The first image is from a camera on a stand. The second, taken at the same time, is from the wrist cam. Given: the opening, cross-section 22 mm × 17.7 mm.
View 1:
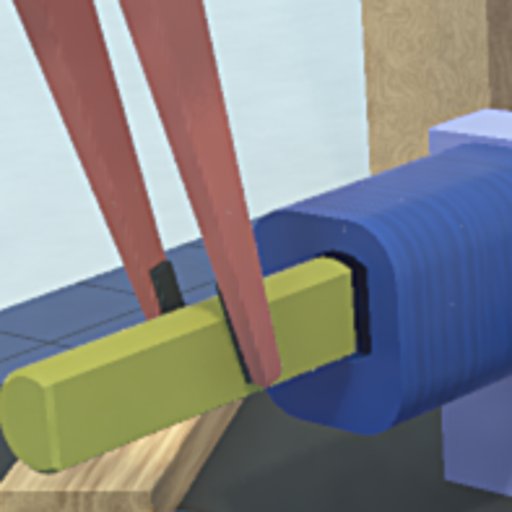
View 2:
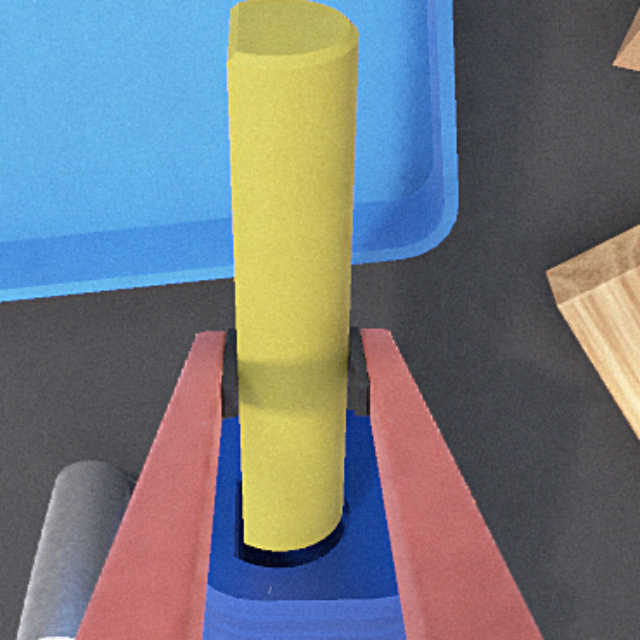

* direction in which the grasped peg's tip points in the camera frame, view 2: [0.01, 0.79, 0.61]
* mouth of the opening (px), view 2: (279, 514)
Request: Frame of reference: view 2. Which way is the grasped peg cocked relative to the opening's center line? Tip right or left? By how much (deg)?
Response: 0 degrees
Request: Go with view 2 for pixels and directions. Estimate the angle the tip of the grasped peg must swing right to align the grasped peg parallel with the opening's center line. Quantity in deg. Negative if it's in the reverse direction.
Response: 0
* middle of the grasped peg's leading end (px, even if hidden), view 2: (280, 510)
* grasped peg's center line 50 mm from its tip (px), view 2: (278, 249)
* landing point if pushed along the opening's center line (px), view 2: (280, 517)
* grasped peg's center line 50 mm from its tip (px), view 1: (156, 375)
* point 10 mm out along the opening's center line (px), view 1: (308, 320)
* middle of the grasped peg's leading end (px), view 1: (335, 305)
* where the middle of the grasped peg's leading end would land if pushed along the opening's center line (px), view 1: (341, 303)
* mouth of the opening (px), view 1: (342, 306)
